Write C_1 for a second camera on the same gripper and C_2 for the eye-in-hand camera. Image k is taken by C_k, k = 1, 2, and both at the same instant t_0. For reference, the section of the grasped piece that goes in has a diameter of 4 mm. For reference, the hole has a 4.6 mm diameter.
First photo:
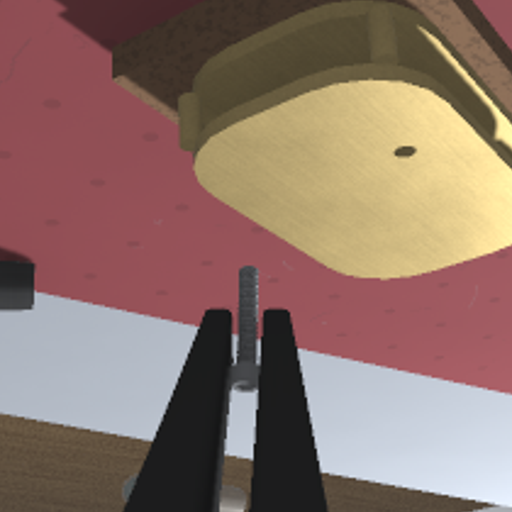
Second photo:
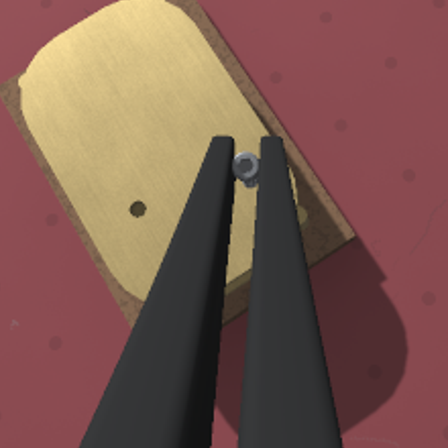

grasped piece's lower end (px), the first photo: (249, 270)
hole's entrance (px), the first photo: (405, 151)
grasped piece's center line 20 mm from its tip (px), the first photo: (246, 362)
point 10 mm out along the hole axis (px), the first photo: (410, 194)
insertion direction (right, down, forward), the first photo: [-0.07, -0.90, 0.42]
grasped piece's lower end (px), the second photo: (250, 180)
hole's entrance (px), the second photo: (137, 209)
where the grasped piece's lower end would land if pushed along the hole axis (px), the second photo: (259, 199)
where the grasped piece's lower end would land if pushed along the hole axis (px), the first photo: (243, 167)
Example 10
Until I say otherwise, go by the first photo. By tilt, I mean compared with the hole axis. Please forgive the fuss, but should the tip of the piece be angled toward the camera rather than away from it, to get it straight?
Yes
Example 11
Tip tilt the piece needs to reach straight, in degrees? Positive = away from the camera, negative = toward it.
-5°
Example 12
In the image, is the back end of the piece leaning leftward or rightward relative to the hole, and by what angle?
Leftward, 4°
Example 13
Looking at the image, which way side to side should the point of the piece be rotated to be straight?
Left
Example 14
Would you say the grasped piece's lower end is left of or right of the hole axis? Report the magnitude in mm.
left, 33.6 mm
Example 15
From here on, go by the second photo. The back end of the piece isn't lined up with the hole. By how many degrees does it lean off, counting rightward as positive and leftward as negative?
+4°
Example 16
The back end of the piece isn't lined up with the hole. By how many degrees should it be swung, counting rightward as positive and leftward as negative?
-4°
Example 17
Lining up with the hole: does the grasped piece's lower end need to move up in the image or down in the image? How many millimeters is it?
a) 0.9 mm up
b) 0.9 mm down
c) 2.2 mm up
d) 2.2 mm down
d
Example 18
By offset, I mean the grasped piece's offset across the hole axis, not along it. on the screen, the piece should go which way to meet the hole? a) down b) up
a
